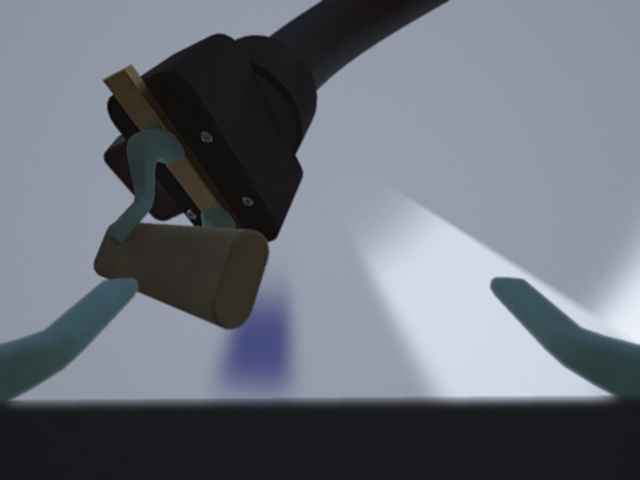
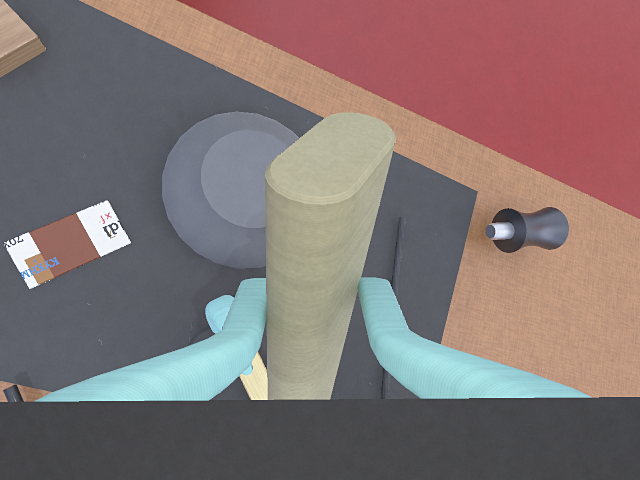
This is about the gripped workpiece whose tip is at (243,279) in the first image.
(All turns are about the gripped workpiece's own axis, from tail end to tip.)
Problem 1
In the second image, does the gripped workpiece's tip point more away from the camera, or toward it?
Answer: away

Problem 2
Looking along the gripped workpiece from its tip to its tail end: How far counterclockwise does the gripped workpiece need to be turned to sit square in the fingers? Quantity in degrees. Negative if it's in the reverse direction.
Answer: -28

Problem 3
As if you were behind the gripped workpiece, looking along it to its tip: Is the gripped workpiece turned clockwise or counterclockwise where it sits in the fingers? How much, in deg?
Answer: clockwise, 28 deg
